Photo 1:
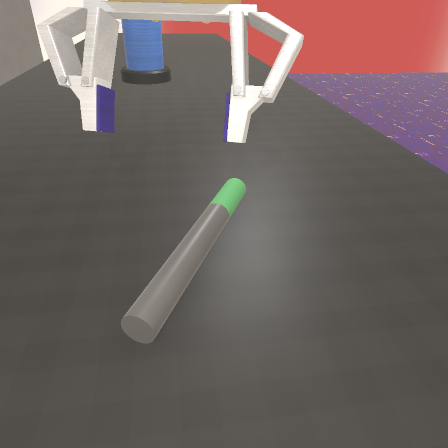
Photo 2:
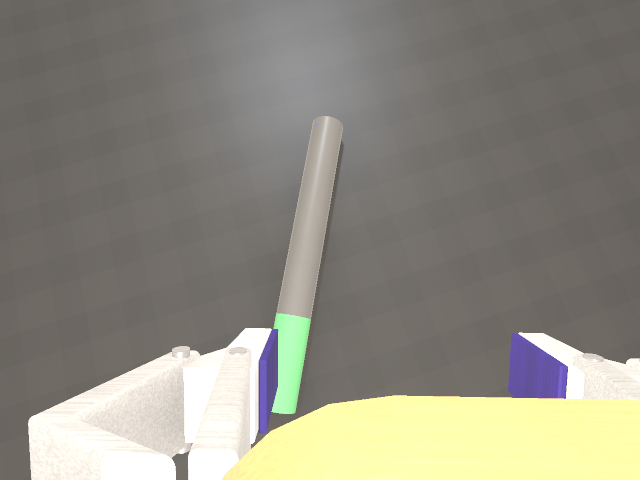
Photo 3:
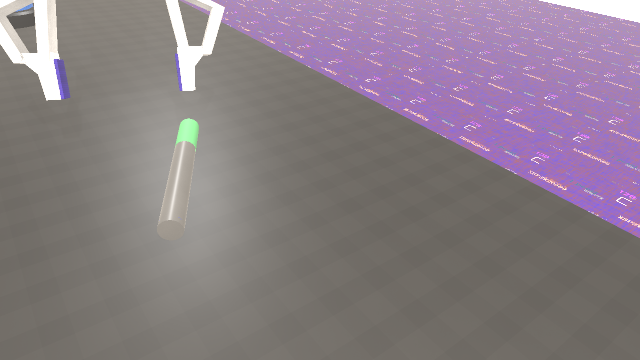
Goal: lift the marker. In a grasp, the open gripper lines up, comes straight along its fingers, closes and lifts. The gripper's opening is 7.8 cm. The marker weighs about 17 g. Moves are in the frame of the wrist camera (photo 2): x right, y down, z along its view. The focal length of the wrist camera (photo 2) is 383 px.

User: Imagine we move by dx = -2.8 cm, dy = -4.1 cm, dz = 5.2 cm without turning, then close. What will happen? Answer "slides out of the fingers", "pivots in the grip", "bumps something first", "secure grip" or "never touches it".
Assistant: secure grip
